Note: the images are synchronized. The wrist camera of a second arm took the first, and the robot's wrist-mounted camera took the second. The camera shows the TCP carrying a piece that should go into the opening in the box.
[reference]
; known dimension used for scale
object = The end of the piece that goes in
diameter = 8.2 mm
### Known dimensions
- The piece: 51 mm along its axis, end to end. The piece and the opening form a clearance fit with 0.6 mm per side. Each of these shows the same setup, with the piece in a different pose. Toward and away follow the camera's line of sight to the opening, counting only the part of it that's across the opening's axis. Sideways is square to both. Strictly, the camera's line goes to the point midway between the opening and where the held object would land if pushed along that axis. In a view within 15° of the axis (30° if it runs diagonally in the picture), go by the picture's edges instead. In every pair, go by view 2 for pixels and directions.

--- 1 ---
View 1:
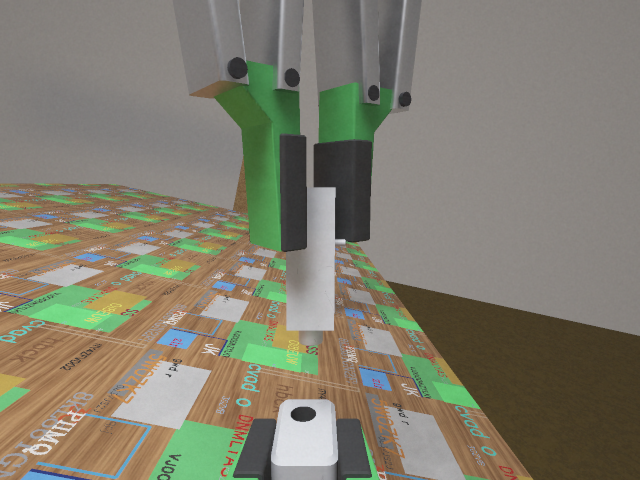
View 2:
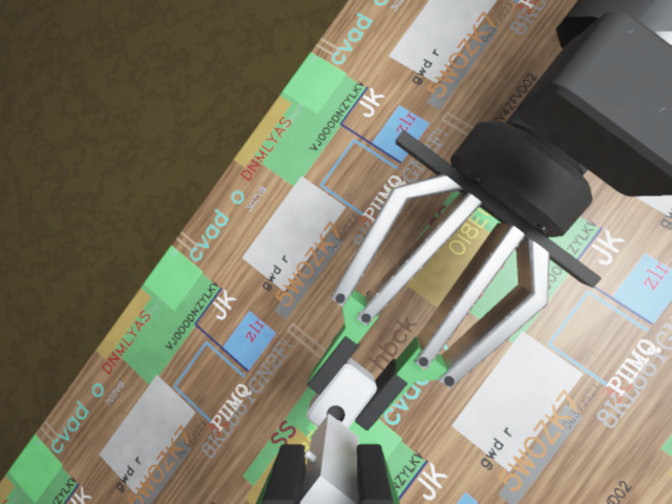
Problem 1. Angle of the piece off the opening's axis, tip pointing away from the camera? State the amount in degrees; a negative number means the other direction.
-1
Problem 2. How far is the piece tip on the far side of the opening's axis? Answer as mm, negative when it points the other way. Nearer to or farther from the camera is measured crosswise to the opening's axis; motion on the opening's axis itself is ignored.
-5
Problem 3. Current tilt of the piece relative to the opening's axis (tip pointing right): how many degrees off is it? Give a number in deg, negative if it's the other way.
+1
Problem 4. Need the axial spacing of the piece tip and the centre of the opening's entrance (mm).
29 mm

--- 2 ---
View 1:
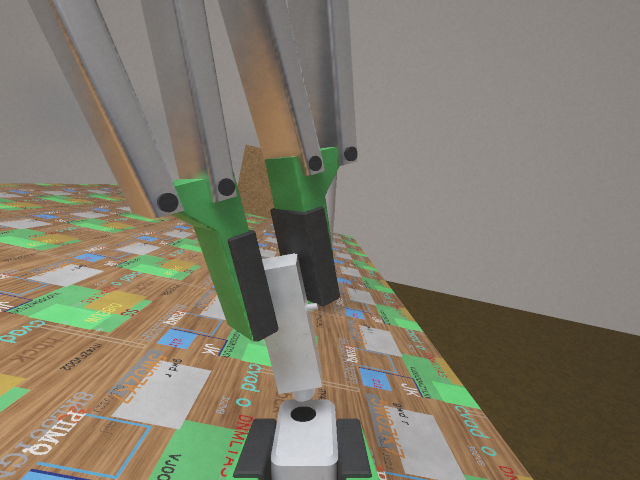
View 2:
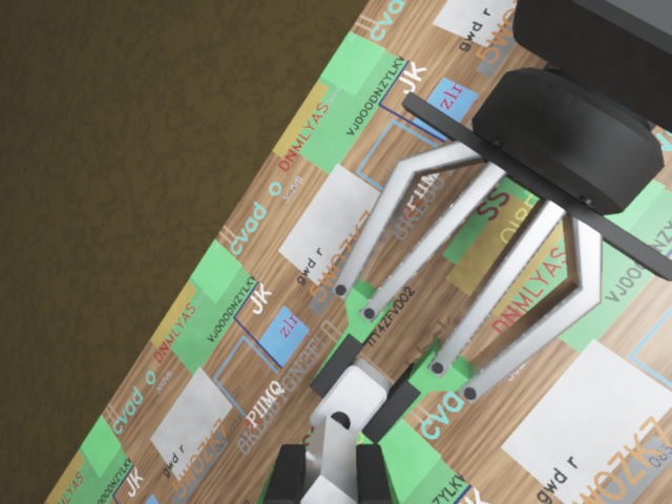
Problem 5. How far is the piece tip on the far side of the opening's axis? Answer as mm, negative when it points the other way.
+1
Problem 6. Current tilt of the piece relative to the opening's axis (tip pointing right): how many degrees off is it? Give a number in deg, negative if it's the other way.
-11
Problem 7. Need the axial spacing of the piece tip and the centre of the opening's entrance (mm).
7 mm
